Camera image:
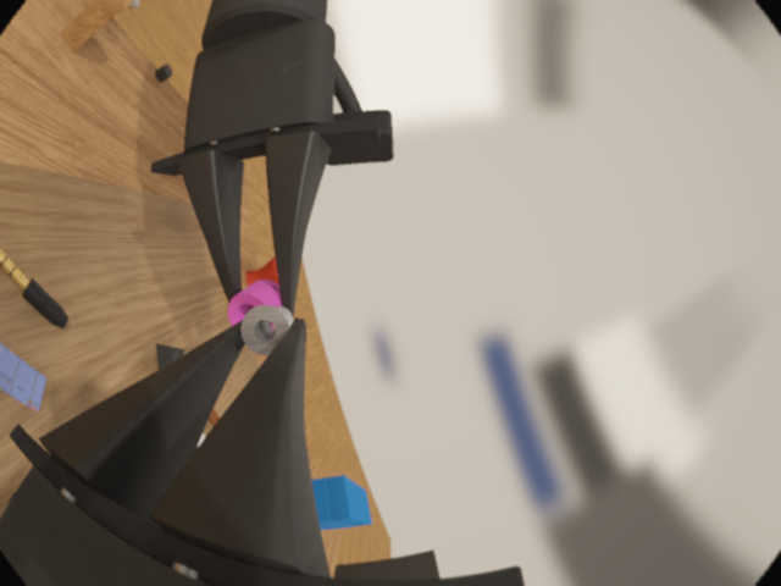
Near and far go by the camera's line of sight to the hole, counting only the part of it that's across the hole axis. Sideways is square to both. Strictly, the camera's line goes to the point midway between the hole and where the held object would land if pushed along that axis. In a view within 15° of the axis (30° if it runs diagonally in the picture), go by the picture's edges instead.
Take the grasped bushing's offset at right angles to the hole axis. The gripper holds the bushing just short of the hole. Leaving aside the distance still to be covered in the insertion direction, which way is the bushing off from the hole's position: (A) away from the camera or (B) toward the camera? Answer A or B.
B
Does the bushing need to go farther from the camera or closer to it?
Farther from the camera, by 12.2 mm.
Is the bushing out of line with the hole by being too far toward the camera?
Yes
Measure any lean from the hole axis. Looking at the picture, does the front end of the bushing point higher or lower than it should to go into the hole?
lower
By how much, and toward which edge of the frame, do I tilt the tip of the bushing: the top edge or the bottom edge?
5° toward the top edge
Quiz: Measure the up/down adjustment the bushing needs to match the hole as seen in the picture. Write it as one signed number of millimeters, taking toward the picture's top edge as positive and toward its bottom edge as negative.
+11.1 mm
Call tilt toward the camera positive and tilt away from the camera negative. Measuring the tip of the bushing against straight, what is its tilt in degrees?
-19°
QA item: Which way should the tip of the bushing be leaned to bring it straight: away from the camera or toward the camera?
The tip should be leaned 19° toward the camera.
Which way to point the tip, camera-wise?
Toward the camera.
